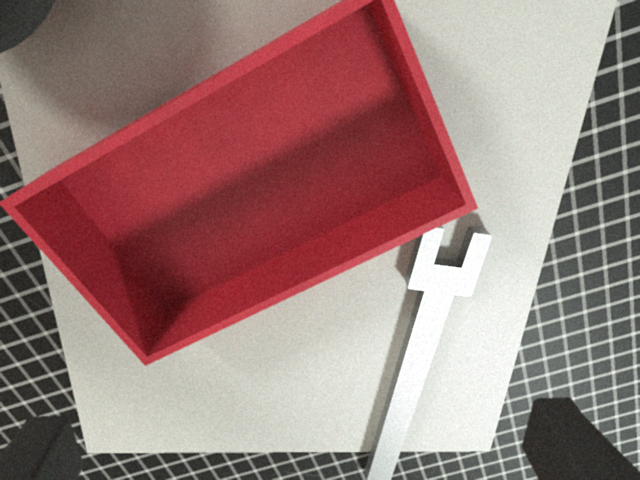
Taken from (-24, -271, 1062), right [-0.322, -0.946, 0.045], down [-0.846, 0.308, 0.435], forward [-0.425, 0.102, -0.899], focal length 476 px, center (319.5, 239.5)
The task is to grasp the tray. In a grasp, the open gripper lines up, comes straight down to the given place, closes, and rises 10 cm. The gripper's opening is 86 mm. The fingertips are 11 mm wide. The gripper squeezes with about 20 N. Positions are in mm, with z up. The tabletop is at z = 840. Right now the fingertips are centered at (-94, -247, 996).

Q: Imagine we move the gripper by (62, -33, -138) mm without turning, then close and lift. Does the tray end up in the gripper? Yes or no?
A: No
